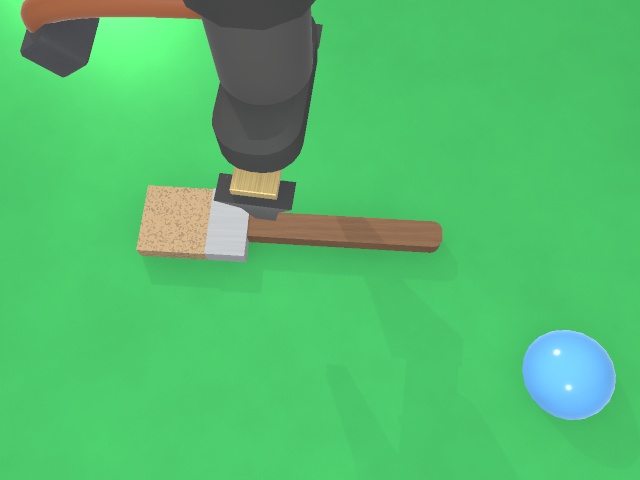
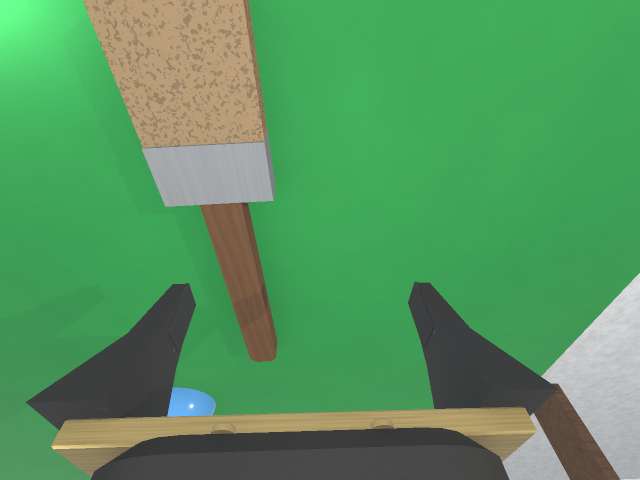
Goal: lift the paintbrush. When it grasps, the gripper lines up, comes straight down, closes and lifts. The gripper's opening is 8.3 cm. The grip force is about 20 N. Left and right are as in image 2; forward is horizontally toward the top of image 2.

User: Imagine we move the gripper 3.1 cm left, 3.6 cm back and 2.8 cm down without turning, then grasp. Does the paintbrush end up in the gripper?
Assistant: No

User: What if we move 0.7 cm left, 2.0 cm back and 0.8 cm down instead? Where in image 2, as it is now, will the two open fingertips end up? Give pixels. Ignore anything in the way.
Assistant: [194, 312] and [383, 310]

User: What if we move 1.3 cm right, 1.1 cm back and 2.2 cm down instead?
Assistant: [242, 272] and [422, 271]

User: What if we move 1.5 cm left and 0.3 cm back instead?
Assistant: [155, 299] and [372, 297]
